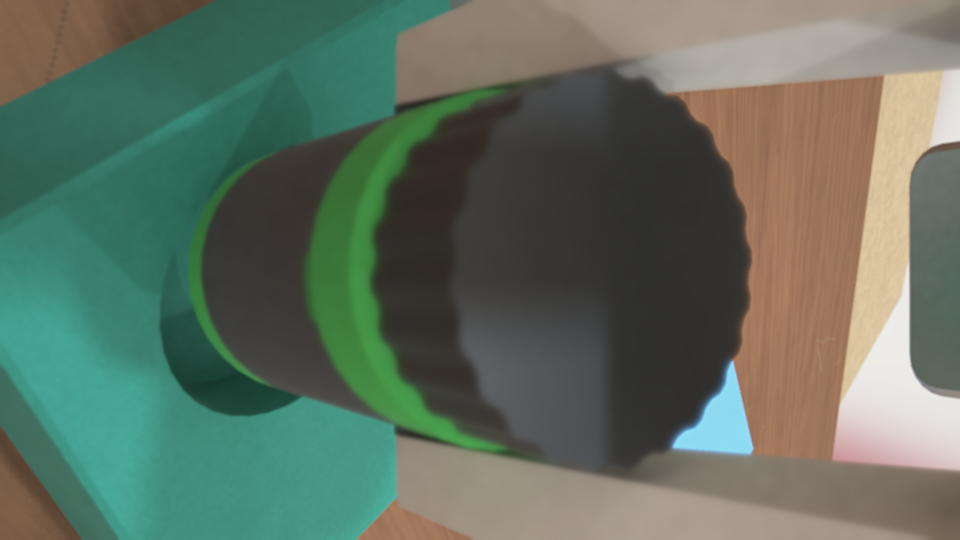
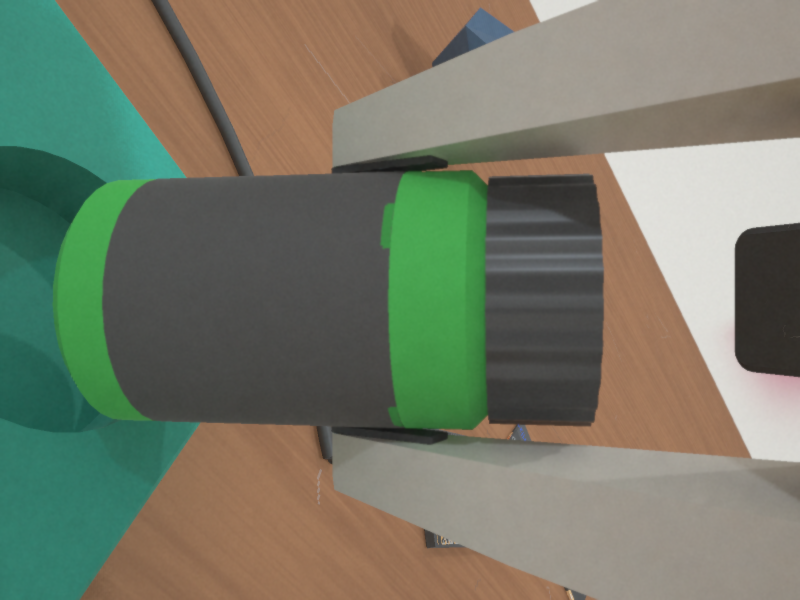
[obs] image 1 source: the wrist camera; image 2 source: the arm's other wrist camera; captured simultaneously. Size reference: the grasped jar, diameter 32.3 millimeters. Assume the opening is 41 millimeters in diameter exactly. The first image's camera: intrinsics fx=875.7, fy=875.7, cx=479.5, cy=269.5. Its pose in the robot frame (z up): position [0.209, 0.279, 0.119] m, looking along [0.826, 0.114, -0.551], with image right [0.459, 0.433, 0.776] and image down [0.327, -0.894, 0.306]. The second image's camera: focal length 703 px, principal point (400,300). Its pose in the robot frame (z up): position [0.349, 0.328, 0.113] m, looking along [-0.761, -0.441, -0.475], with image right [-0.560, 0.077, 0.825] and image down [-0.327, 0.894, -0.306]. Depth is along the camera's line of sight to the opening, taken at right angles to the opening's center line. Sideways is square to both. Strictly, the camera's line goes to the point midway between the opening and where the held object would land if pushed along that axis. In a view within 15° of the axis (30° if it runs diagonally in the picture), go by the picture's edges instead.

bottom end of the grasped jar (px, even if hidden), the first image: (304,269)
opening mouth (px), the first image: (286,284)
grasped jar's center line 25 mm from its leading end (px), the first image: (391,269)
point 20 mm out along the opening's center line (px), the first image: (385,331)
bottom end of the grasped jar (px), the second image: (119,300)
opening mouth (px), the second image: (60,285)
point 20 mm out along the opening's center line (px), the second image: (156,234)
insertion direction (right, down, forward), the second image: [-0.82, 0.31, 0.48]
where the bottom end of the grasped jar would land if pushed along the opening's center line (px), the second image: (89,314)
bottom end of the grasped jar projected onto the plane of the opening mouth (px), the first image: (273,255)

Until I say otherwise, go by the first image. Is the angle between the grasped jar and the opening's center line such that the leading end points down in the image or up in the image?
down

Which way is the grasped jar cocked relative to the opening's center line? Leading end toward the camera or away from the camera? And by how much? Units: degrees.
away, 26°

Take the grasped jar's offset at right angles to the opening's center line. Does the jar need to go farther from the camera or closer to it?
Farther from the camera, by 4.8 mm.

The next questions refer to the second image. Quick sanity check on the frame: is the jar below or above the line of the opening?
Below

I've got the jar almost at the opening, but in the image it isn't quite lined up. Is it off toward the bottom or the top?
bottom
